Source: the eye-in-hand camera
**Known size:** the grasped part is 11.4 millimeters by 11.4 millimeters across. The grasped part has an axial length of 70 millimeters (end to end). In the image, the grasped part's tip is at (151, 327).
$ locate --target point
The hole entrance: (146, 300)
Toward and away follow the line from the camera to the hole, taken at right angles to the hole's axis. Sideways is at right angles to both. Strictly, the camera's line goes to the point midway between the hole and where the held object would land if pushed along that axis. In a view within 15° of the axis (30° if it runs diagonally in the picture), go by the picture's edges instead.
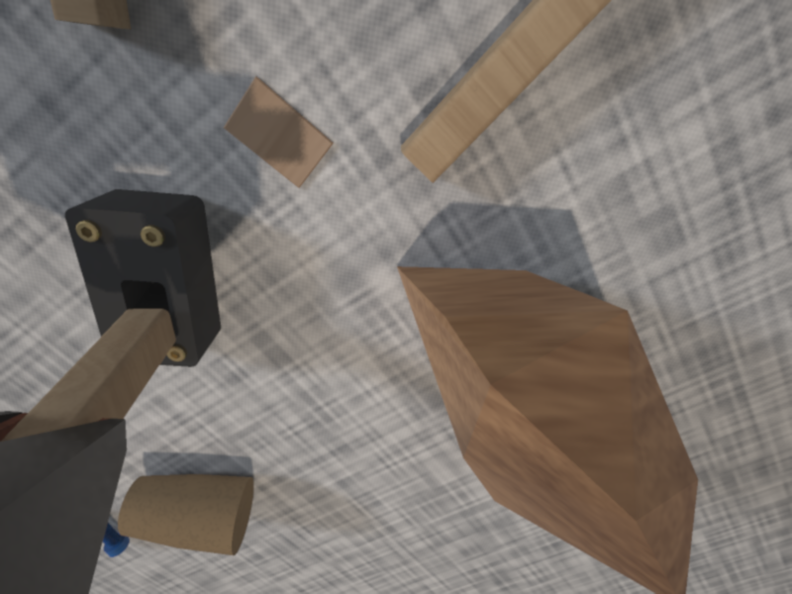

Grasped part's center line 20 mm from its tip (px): (113, 373)
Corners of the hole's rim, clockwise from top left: (119, 279), (164, 282), (171, 320), (128, 317)
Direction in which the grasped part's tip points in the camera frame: [-0.08, -0.48, 0.88]
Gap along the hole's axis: 3 mm
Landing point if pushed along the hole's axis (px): (156, 321)
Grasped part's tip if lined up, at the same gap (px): (140, 305)
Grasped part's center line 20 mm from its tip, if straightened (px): (106, 373)
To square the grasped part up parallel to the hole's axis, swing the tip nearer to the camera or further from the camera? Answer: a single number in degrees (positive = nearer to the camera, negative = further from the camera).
3
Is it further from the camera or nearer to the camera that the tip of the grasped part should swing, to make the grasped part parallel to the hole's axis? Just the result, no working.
Nearer
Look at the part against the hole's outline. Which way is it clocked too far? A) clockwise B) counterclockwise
B
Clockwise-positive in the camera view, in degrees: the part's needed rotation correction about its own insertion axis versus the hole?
3°
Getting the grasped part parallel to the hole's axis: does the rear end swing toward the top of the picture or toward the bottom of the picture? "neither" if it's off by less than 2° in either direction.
Up
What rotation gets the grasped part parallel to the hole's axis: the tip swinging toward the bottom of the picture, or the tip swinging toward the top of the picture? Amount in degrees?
3° down
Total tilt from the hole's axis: 4°
